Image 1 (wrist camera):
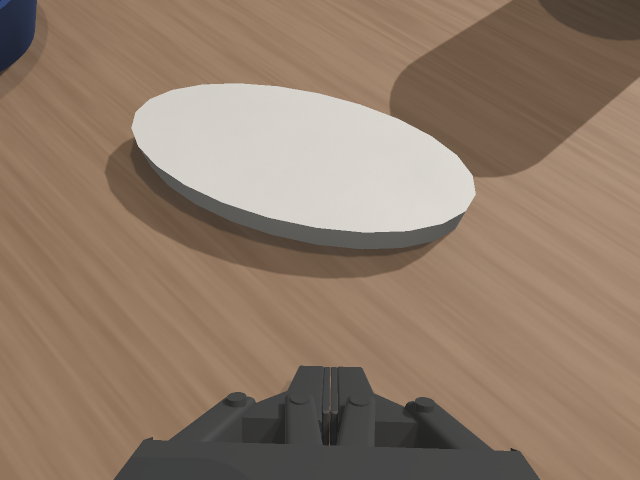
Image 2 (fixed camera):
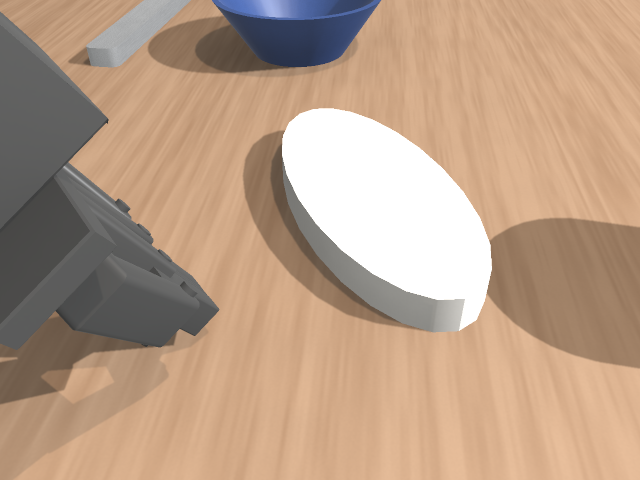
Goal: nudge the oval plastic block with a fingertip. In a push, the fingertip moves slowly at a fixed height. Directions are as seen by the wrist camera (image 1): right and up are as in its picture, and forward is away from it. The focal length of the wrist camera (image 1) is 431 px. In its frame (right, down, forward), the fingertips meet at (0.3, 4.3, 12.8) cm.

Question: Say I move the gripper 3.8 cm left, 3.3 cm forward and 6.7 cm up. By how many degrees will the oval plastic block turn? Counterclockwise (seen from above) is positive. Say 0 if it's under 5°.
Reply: -21
